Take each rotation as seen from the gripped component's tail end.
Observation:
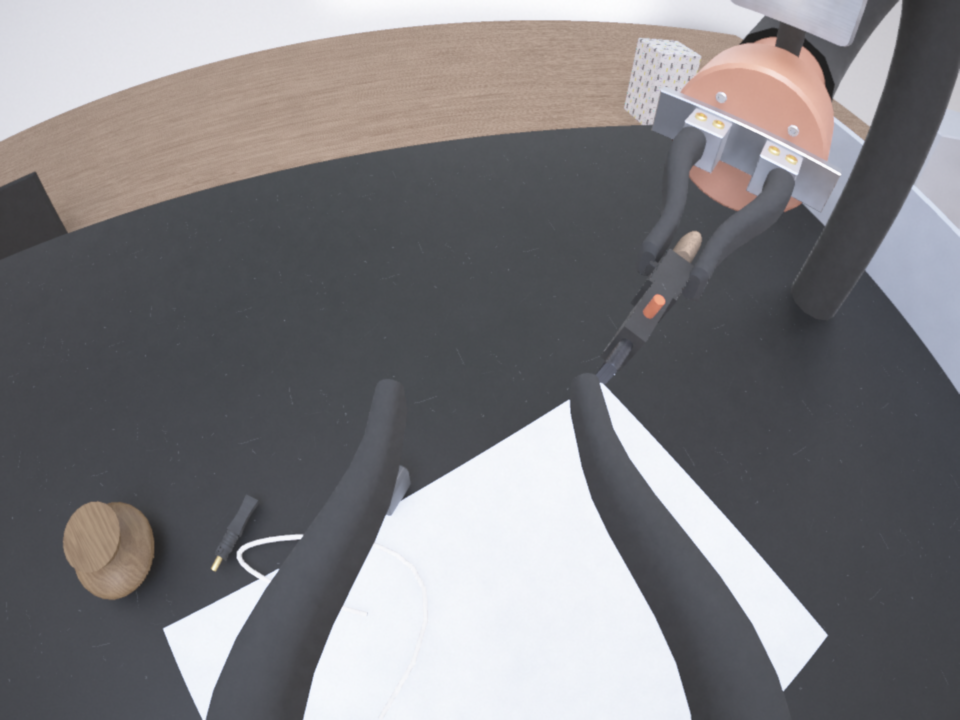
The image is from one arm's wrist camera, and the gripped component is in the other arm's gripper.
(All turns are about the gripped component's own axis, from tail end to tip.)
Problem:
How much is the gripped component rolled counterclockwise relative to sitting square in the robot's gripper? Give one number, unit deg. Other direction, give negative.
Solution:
12.2
